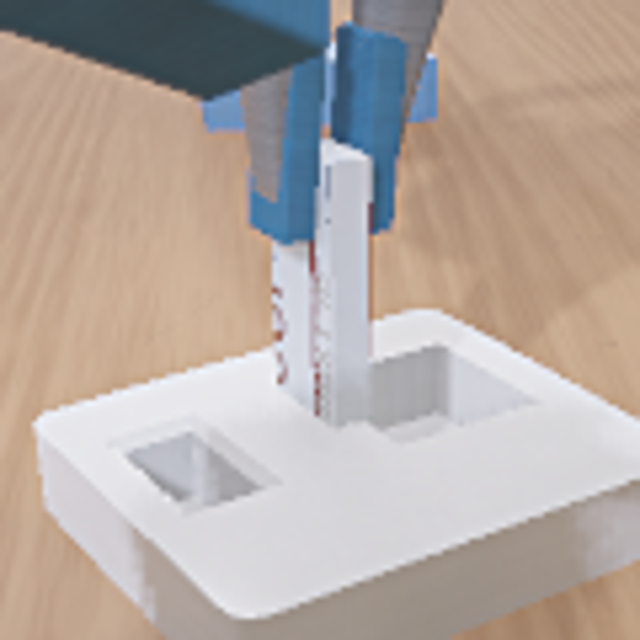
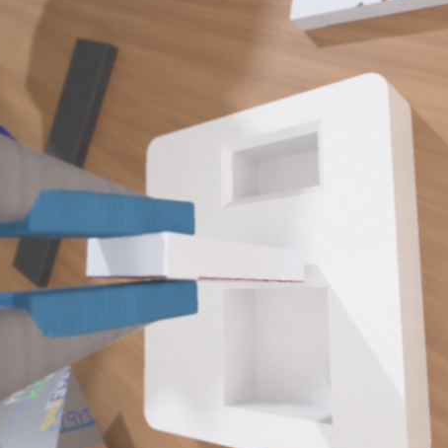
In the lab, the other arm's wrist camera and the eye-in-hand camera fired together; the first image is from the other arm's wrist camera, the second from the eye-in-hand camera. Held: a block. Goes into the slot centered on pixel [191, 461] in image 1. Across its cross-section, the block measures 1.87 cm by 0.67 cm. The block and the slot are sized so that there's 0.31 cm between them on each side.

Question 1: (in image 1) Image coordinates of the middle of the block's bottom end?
(323, 404)
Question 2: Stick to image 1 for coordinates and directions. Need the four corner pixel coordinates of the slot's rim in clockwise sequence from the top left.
(119, 442), (190, 420), (267, 481), (192, 506)
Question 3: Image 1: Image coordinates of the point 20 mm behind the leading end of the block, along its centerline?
(320, 289)
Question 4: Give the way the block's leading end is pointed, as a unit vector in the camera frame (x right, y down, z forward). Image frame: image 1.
[-0.01, 0.82, 0.57]
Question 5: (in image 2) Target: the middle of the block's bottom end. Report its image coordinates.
(267, 267)
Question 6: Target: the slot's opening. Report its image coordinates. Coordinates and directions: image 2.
(268, 166)
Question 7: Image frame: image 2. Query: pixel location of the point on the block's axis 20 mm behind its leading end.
(214, 263)
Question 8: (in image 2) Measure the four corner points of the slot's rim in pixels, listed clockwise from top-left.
(227, 150), (313, 129), (315, 184), (227, 199)
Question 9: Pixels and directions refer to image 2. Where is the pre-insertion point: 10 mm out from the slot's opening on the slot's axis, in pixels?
(244, 156)
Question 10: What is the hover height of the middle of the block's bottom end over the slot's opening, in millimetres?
2.3 mm
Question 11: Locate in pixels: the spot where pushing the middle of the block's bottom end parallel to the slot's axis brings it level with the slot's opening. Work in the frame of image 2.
(273, 268)
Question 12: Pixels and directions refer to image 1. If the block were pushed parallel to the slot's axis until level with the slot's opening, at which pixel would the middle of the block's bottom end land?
(323, 417)
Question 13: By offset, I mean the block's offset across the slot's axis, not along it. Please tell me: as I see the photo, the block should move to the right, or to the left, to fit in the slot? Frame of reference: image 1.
To the left
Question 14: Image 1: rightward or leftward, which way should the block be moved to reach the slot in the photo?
leftward
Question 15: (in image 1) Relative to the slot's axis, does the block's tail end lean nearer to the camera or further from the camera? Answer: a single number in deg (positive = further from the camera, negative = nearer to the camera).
1
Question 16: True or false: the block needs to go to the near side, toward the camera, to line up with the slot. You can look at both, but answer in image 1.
True
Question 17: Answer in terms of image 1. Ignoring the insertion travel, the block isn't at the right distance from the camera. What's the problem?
It's too far from the camera.
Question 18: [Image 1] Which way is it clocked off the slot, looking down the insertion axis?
Clockwise
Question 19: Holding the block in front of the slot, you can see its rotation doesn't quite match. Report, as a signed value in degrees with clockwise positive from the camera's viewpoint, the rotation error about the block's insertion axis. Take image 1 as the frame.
+2 degrees
